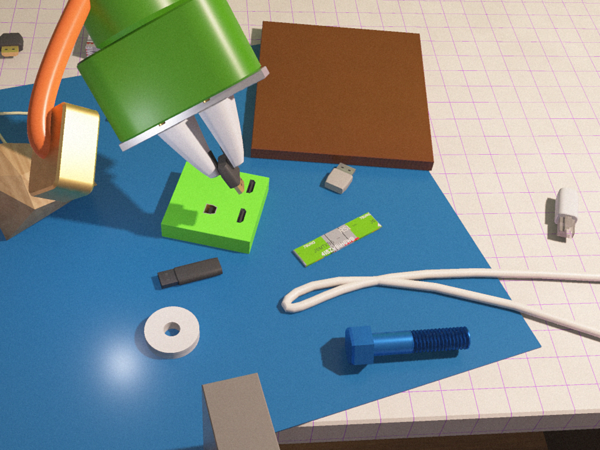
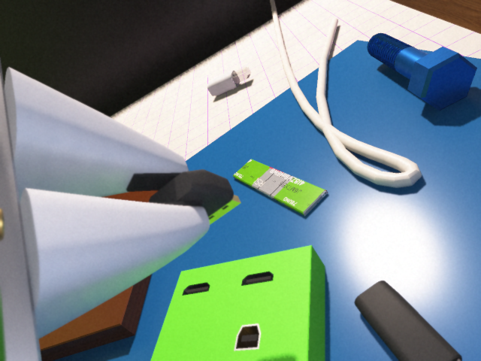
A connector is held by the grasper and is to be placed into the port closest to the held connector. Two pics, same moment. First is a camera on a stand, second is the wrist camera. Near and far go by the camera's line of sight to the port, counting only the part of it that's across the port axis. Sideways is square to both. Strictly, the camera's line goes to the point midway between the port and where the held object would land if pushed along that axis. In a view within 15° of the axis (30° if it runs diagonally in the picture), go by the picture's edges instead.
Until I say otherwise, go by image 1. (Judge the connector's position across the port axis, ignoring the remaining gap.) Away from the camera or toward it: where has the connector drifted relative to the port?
Toward it
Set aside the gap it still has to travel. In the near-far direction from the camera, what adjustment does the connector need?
Move it farther from the camera.
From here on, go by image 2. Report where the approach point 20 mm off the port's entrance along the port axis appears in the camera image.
(232, 248)
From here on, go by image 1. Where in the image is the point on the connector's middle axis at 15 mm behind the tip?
(230, 172)
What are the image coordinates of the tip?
(241, 187)
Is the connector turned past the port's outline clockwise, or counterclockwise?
counterclockwise
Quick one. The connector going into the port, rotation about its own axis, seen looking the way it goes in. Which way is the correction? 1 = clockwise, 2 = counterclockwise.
1
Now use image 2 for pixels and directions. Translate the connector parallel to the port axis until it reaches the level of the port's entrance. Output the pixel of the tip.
(273, 273)
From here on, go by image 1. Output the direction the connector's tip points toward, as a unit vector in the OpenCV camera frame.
[0.47, 0.65, 0.60]
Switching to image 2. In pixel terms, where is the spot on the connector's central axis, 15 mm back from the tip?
(195, 201)
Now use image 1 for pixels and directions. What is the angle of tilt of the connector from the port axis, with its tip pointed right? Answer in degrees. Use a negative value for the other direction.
+32
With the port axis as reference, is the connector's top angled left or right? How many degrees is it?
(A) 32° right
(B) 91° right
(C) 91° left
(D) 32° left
D
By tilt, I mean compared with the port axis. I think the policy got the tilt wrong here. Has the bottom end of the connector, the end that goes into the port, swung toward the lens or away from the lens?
toward
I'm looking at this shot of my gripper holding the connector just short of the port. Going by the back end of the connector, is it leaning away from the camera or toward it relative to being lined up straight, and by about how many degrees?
Away from the camera, 9°
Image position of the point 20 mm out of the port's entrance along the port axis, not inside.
(242, 197)
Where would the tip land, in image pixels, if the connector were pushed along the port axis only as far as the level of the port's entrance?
(240, 222)
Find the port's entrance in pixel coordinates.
(241, 215)
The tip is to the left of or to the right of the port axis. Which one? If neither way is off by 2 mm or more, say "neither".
neither
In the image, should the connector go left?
No
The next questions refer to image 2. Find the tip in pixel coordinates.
(222, 208)
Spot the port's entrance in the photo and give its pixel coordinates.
(257, 278)
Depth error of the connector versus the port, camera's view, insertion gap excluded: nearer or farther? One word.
nearer
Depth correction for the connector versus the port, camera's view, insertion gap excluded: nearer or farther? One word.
farther
